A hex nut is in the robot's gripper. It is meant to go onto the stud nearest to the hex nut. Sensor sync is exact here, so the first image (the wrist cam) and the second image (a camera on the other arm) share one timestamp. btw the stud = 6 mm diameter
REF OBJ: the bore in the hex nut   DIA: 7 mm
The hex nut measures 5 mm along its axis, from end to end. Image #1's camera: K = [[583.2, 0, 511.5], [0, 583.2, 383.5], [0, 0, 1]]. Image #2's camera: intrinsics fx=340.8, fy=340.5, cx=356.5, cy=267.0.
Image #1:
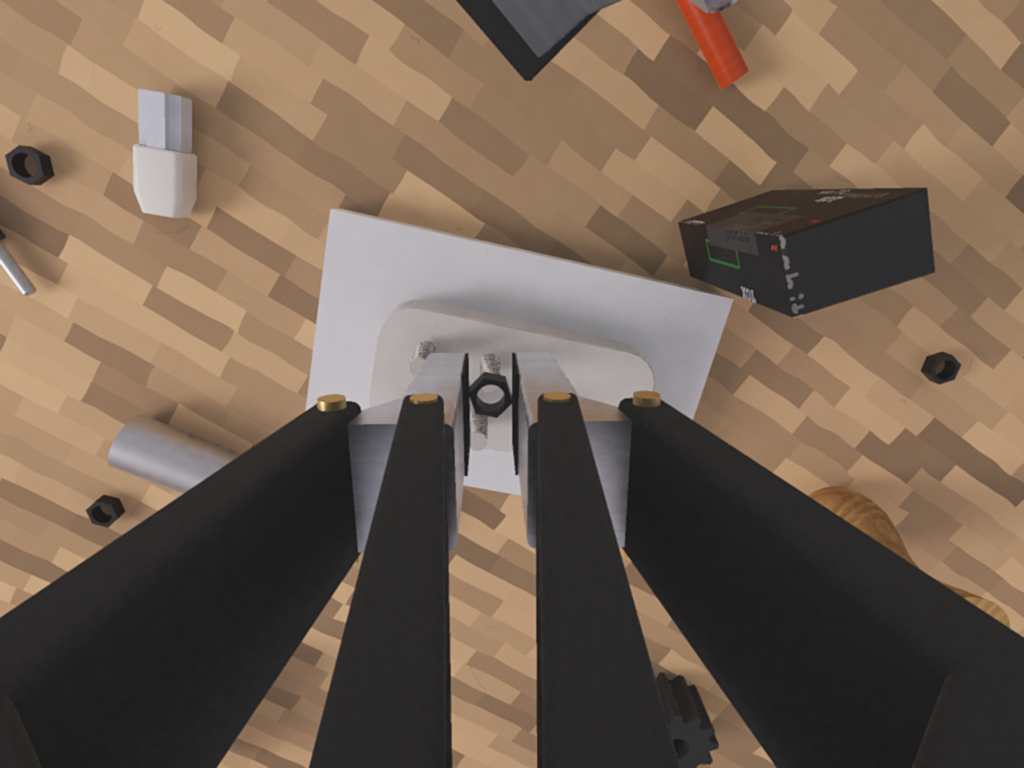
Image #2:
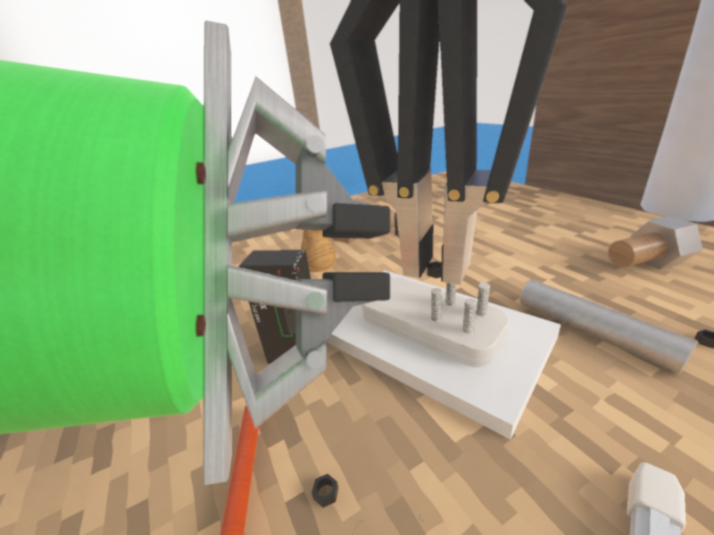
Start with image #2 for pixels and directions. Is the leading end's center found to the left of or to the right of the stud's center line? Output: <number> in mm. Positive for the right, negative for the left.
0
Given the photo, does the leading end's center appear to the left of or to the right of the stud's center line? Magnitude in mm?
0 mm
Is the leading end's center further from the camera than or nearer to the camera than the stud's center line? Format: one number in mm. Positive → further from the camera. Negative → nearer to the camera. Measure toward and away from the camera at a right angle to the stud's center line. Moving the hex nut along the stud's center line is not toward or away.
-1
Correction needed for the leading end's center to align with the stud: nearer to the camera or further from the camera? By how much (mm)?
1 mm further
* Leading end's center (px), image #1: (490, 390)
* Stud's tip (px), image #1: (490, 382)
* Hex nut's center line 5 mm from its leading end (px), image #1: (490, 398)
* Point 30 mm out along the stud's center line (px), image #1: (490, 423)
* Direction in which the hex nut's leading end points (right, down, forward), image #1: [-0.04, -0.35, 0.93]
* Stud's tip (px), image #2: (436, 290)
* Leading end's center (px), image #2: (436, 274)
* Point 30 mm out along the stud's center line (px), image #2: (437, 241)
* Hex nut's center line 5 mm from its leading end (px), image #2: (436, 265)
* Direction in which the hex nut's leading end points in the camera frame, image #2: [0.08, 0.89, 0.45]
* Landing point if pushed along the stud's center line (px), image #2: (435, 291)
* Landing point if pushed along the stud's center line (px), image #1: (490, 377)
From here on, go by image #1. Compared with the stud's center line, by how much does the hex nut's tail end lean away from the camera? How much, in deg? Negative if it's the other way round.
3
